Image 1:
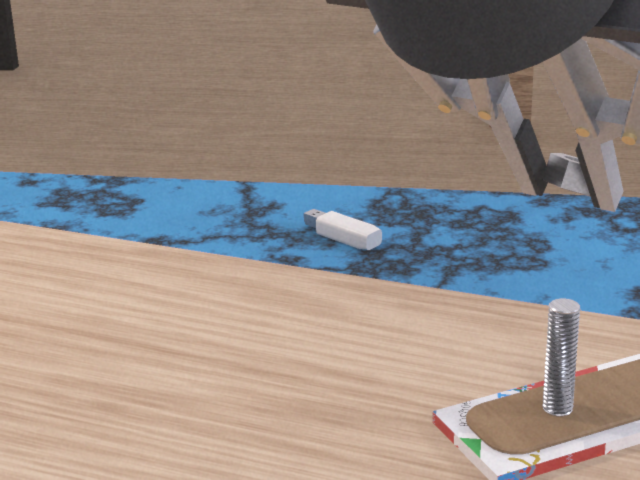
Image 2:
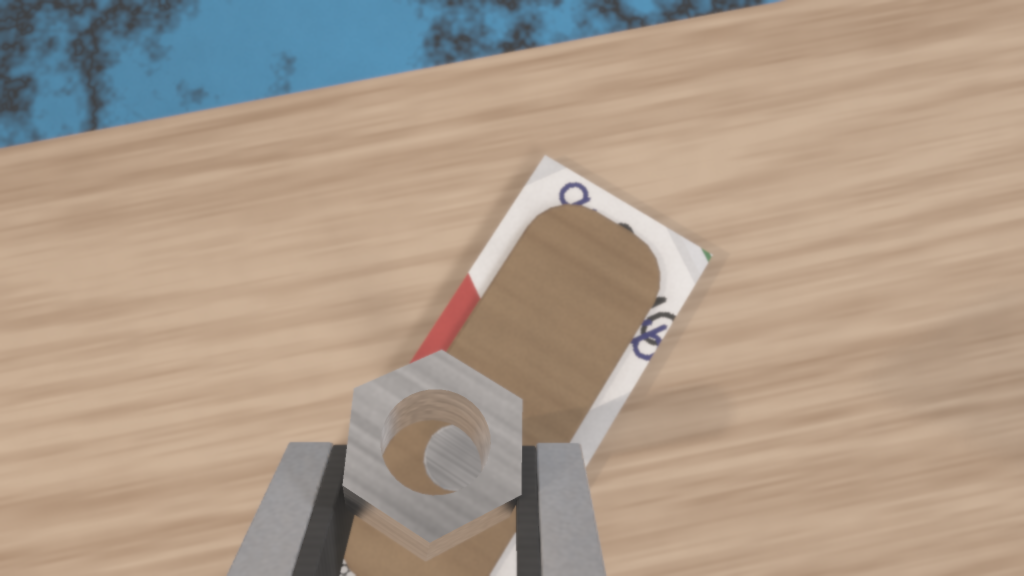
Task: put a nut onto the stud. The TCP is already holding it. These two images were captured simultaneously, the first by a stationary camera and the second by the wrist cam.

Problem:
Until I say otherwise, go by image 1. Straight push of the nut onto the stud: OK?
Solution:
No. Tilt the nut's rear end 14° to the left and 14° nearer to the camera, pivoting on its leading end. Shift the nut 0.6 mm further from the camera. Then guide it straight on.
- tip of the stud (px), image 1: (564, 305)
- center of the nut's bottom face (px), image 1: (571, 188)
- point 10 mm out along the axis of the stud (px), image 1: (566, 281)
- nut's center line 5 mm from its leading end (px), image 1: (576, 174)
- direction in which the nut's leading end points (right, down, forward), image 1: [-0.26, 0.94, 0.22]
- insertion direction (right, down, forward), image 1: [0.03, 0.91, 0.41]
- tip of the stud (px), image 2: (456, 457)
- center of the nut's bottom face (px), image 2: (431, 467)
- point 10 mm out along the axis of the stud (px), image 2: (452, 458)
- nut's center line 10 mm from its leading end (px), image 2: (435, 441)
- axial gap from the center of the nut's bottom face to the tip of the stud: 47.7 mm
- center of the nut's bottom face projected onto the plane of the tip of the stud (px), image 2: (456, 461)
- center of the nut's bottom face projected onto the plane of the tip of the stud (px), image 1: (564, 305)

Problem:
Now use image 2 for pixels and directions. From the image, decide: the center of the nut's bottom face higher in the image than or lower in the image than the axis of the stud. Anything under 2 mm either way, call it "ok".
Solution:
ok

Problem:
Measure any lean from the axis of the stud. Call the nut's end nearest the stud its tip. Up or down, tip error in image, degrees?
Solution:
Down 18°
